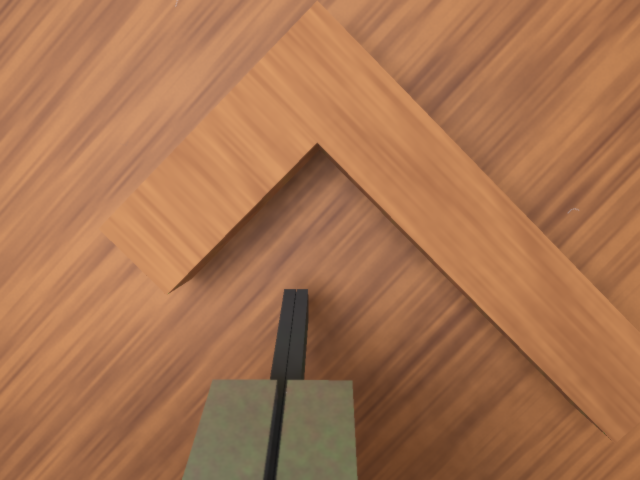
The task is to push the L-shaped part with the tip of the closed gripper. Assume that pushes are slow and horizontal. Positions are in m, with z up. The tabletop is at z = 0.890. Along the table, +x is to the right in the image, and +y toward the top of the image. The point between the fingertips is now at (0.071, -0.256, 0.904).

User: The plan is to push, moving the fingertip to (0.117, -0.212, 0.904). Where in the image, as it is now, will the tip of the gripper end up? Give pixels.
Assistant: (460, 151)

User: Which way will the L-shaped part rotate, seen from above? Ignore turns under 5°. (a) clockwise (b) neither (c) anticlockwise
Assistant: b
